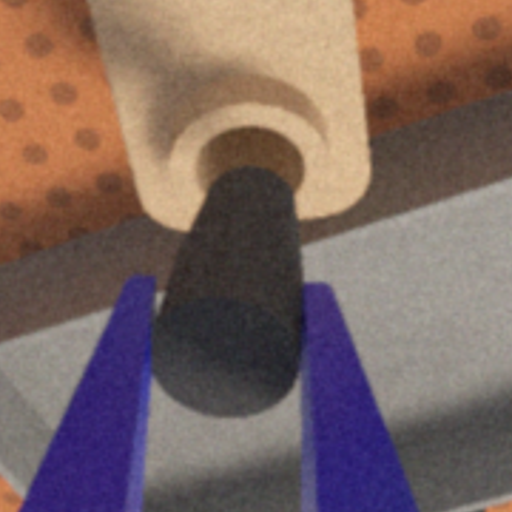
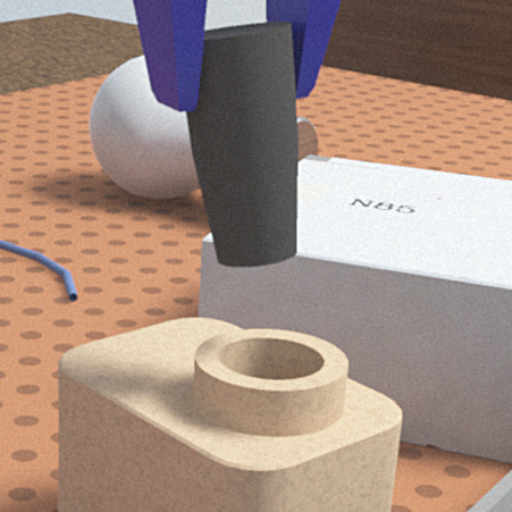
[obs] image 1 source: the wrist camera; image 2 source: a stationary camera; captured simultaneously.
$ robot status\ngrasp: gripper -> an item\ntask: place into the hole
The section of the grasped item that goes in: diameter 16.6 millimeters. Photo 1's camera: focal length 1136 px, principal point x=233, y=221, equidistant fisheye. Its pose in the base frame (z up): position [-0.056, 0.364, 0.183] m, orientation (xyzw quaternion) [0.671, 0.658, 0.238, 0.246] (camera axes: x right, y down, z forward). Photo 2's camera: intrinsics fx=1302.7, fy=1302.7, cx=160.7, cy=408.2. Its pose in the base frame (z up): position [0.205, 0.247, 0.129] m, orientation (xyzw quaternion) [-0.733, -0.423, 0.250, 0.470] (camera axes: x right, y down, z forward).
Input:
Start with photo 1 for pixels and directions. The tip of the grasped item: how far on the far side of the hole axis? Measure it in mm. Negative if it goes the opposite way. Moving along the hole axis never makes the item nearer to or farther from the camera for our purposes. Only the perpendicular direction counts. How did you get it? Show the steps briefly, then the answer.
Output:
Photo 1: leading end at x=251, y=205, hole at x=250, y=170
Photo 2: leading end at x=257, y=256, hole at x=271, y=358
Let g be the gap along the axis, d the offset away from photo 1's camera, and s the offset to the right in photo 1
s ≈ 0.1 mm
In photo 1 it looks 4.8 mm out along the axis: 0.61 g + 0.79 d = 4.8
In photo 2 it looks 16.1 mm out along the axis: 0.92 g - 0.31 d + 0.24 s = 16.1
Solving: g = 15.5 mm, d = -5.9 mm
Final answer: -5.9

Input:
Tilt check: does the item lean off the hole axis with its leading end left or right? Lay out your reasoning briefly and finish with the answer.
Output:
Leading end at x=251, y=205
30 mm back along its center line: x=227, y=334
If it were straight, that would be at x=253, y=364
The difference has a component of 24.6 px left
At about 8.44 px/mm, that's 24.6 / 8.44 = 2.9 mm
Its rear end leans asin(2.9 / 30) = 6° that way, so its leading end points right
Final answer: right

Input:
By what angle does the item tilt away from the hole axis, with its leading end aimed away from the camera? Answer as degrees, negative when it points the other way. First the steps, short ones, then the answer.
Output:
If it were straight, the item would be seen about 39° from end-on
It's seen about 31° from end-on
Its rear end leans 39 - 31 = 8° towards the camera, so its leading end points away from the camera
Final answer: 8

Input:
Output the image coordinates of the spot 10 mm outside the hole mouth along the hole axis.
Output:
x=250, y=212

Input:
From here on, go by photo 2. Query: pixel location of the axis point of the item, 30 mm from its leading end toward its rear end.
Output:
x=236, y=64

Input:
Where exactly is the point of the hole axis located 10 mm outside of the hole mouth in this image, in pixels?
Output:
x=275, y=300

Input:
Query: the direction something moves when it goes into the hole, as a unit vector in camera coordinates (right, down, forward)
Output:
[-0.03, 0.90, 0.43]

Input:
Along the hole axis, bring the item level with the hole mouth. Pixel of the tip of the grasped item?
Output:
x=251, y=345

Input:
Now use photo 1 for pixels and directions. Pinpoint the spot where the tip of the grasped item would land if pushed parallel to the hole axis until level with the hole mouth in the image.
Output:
x=250, y=140

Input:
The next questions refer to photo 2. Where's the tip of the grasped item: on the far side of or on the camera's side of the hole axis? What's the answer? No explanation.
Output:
far side

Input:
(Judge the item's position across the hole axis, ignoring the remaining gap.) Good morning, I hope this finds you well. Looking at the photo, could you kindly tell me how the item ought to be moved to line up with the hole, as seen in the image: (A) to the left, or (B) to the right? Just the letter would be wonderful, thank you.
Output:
B
